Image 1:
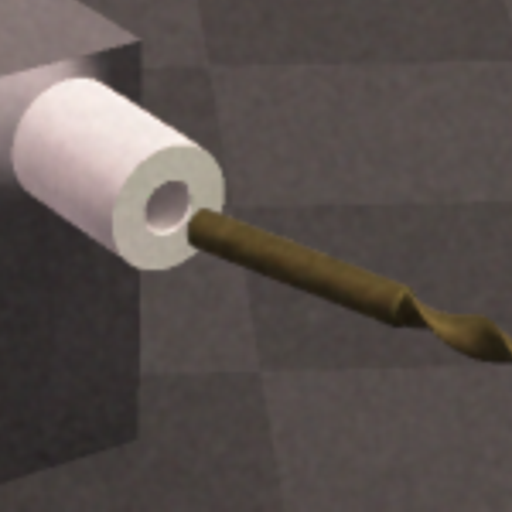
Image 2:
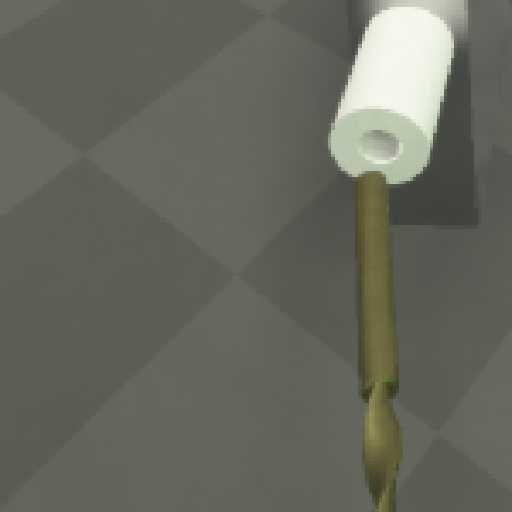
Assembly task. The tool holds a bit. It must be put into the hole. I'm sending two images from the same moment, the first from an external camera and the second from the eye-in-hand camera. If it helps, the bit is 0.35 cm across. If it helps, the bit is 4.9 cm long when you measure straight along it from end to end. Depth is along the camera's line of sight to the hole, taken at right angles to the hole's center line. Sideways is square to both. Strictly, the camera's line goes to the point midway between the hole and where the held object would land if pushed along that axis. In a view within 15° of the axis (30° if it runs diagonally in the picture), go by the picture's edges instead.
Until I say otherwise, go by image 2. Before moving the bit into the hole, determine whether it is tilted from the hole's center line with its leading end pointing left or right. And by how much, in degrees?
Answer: 16° left
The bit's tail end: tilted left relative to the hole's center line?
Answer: no
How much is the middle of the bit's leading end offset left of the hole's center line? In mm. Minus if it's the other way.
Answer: 0.0
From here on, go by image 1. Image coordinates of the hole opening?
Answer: (168, 207)
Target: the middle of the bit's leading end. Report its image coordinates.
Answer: (196, 226)
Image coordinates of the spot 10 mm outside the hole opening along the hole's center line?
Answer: (235, 252)
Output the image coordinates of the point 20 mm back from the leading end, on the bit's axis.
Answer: (386, 301)
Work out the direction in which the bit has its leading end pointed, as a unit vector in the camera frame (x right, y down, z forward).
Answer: [-0.77, -0.22, 0.59]
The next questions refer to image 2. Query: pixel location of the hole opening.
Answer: (379, 147)
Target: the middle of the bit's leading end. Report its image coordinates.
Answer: (370, 180)
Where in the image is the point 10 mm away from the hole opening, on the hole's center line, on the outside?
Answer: (356, 228)
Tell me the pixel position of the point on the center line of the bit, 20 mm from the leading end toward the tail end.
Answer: (378, 369)
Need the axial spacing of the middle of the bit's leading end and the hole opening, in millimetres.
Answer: 4.3
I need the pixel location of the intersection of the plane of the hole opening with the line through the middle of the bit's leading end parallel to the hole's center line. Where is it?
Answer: (379, 147)
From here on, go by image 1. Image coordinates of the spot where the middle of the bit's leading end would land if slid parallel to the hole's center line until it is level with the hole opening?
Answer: (168, 207)
